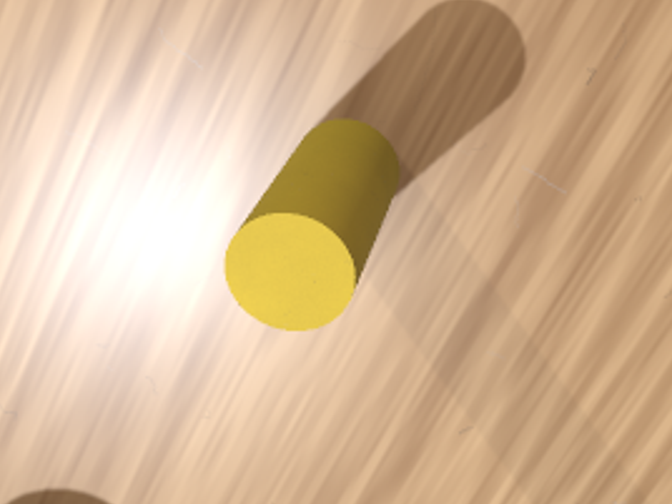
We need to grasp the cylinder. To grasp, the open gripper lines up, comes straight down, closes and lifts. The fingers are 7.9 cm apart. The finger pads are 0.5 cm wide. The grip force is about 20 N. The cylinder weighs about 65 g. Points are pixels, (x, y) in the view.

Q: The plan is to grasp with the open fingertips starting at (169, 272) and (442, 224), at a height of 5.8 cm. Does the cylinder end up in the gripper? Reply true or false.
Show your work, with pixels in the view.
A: Way in: clear.
The fingers overlap it by 2.2 cm from their tips.
Width at the pads: 3.3 cm
Once gripped, the pads press on it head-on.
Weight: about 65 g
Center of mass: (321, 215), 0.2 cm horizontally from the middle of where it's gripped
The pads can hold that.
Answer: true
